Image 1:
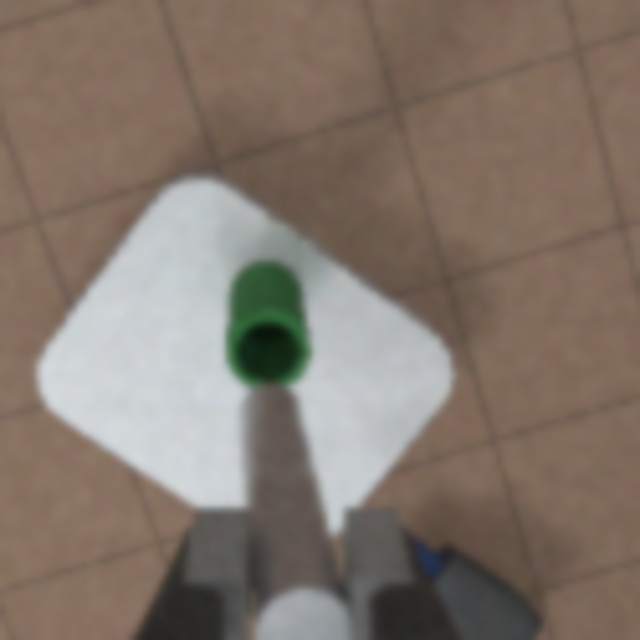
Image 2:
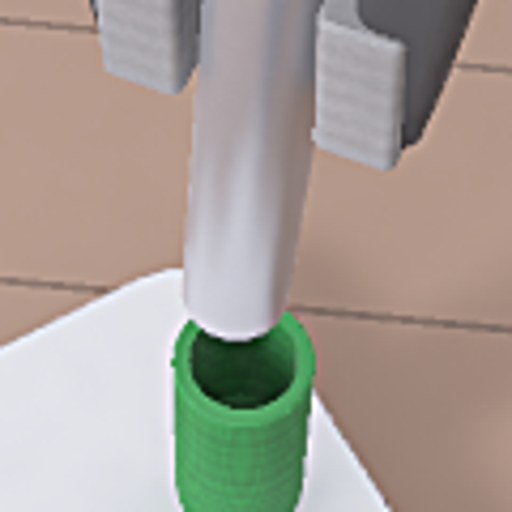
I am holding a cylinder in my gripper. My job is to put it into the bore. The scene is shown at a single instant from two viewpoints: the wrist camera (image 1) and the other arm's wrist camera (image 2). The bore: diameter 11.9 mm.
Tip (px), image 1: (270, 414)
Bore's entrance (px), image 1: (268, 352)
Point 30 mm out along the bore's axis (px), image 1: (271, 420)
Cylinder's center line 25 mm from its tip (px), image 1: (281, 487)
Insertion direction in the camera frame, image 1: [-0.04, -0.22, 0.97]
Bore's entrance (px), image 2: (243, 359)
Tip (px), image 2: (235, 290)
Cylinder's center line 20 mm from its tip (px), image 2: (247, 193)
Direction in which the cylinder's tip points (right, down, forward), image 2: [-0.08, 0.35, 0.93]
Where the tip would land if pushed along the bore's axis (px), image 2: (233, 381)
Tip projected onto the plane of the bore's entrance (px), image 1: (268, 367)

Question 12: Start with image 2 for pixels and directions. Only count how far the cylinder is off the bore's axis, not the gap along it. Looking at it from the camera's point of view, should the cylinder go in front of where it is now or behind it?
behind

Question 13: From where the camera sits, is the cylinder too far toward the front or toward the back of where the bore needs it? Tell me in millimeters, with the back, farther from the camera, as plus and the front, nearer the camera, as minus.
-2.6 mm

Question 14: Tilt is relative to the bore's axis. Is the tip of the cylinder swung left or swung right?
It's swung left.

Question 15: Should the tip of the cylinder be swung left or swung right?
It should be swung right.

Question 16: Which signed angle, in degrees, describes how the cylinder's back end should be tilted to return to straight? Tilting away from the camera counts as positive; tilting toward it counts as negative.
+2°

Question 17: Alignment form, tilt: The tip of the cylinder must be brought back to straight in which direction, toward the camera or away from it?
The tip must be brought back 2° toward the camera.

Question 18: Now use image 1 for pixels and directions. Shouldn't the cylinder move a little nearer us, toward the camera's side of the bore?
Yes

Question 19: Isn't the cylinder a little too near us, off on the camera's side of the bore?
No
